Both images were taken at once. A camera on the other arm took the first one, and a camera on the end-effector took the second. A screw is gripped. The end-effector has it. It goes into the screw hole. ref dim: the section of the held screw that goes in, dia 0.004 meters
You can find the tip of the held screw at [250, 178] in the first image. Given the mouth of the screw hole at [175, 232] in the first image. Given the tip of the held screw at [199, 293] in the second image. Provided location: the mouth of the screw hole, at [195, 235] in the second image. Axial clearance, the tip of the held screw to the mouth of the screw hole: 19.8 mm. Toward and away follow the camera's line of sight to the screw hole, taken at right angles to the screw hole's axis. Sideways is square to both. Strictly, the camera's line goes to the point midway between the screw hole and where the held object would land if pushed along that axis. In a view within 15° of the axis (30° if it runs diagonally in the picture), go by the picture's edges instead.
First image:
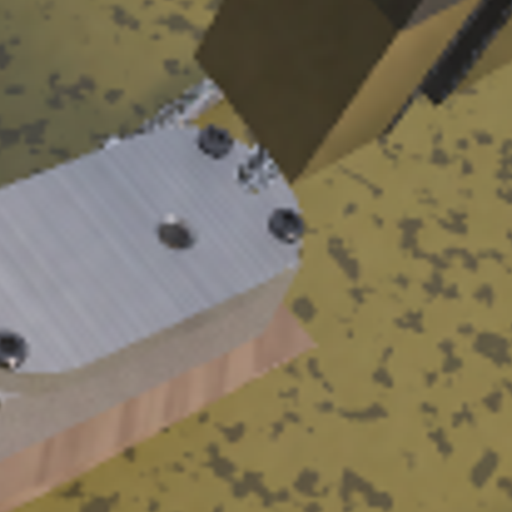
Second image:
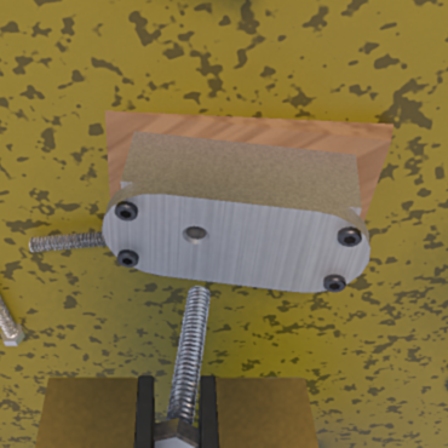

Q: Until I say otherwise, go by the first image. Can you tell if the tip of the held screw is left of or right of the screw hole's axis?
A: Right
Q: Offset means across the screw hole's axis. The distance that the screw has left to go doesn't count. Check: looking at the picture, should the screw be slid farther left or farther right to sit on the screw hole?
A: Farther left
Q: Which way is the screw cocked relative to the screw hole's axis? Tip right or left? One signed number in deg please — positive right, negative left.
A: -10.5
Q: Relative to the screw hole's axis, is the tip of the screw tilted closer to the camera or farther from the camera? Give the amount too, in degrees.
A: Farther, 5.4°
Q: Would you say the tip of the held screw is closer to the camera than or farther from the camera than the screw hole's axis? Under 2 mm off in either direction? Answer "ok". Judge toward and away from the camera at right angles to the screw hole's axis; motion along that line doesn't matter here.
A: Closer
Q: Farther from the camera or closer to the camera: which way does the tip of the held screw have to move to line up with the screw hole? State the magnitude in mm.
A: Farther, 6 mm
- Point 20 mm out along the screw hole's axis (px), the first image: [224, 124]
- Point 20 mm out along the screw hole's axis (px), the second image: [184, 317]
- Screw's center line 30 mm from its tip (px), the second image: [176, 442]
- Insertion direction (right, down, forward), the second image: [0.13, -0.67, 0.73]
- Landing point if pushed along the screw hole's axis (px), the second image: [209, 211]
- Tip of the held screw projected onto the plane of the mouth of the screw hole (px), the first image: [199, 284]
